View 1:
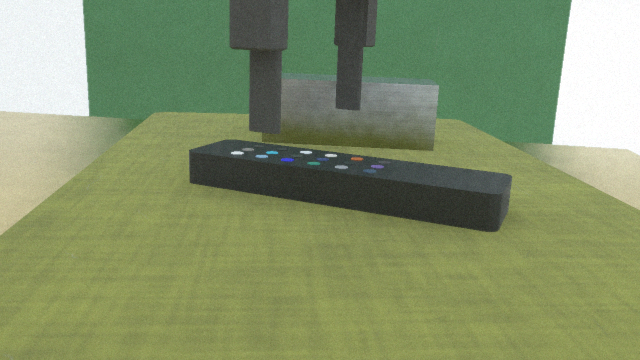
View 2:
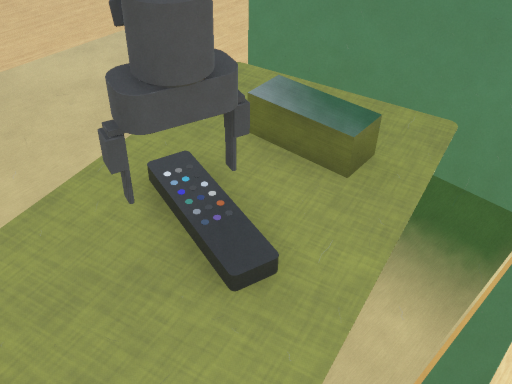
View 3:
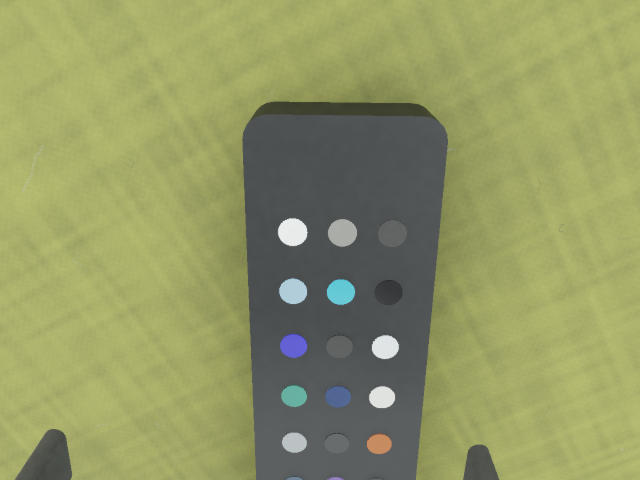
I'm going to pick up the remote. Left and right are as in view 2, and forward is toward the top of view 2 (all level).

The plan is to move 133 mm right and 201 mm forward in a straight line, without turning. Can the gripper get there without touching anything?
No
